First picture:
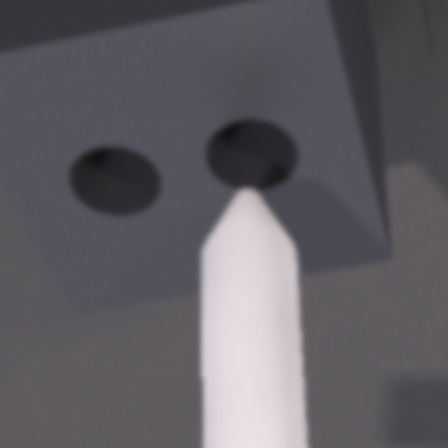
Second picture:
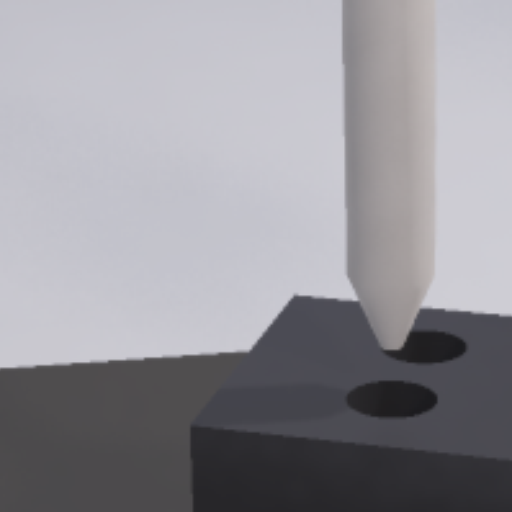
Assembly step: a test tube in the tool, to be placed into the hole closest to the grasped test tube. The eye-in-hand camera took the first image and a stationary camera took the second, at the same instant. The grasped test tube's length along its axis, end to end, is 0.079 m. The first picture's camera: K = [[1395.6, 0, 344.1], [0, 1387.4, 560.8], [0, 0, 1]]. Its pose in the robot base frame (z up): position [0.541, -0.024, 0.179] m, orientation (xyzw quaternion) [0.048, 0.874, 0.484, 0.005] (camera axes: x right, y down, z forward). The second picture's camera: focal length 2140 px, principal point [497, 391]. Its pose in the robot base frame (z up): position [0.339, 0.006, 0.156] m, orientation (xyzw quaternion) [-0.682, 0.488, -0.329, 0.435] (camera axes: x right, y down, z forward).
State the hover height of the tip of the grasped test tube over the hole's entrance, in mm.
7 mm
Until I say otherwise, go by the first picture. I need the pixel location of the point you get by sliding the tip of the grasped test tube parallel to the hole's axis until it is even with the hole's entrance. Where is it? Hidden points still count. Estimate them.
[247, 158]
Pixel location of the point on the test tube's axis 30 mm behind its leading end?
[254, 403]
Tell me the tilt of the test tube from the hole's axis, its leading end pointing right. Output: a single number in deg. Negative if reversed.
-1
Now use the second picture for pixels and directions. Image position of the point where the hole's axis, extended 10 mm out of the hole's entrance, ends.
[392, 320]
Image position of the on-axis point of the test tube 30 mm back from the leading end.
[389, 100]
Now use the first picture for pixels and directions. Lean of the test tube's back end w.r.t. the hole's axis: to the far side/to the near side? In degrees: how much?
0°
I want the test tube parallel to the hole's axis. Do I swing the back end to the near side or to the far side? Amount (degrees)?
0°
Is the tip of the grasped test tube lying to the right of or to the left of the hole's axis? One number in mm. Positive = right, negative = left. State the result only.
-1
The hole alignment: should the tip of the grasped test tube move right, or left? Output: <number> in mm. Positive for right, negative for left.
1
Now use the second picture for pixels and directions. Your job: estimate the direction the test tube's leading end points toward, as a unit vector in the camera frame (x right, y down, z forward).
[-0.01, 0.91, 0.42]
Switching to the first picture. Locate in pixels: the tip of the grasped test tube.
[247, 198]
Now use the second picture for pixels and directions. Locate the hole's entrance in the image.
[391, 399]
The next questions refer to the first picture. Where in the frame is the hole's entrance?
[252, 156]
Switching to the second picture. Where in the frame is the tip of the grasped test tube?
[391, 346]
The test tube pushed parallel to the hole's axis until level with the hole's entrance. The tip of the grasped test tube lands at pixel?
[391, 396]
